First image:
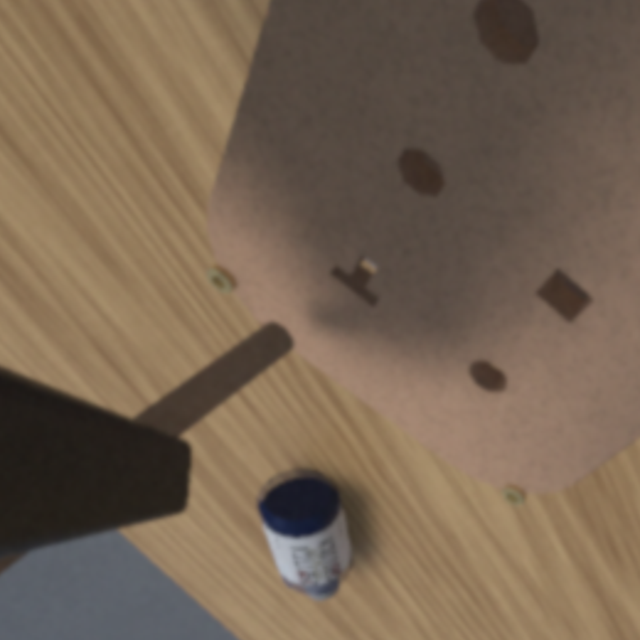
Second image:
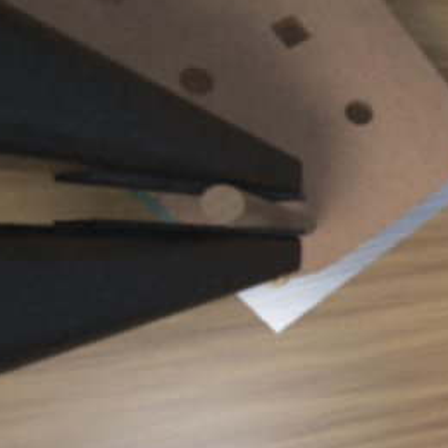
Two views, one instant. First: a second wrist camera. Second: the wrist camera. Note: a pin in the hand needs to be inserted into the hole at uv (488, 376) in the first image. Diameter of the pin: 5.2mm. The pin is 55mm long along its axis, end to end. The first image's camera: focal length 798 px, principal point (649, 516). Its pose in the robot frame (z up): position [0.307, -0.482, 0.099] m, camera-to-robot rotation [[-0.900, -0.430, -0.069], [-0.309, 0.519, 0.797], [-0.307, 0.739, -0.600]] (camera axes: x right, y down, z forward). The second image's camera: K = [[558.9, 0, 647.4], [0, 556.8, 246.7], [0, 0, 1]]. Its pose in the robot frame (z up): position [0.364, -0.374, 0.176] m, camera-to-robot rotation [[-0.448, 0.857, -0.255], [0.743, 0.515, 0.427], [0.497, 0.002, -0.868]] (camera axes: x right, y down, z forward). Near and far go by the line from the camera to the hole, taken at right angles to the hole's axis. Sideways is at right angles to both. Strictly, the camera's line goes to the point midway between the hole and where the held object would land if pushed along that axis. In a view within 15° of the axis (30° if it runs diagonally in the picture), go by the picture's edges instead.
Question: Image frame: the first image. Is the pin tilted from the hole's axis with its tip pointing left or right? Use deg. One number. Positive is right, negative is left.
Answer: 6

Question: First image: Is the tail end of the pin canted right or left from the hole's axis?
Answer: left

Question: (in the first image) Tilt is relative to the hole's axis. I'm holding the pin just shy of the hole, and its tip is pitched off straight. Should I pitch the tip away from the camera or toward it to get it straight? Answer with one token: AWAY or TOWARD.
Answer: TOWARD

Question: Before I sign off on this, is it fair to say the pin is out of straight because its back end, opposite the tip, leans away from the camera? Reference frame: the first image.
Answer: No

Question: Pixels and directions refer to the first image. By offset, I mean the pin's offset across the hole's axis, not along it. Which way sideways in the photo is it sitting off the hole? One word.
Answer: left
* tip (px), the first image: (279, 337)
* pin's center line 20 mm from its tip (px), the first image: (184, 406)
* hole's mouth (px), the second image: (359, 112)
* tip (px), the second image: (304, 225)
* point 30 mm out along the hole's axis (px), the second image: (366, 82)
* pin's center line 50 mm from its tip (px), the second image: (233, 206)
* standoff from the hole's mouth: 6.8 mm
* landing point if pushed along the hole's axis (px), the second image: (305, 226)
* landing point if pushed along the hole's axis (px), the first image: (304, 311)
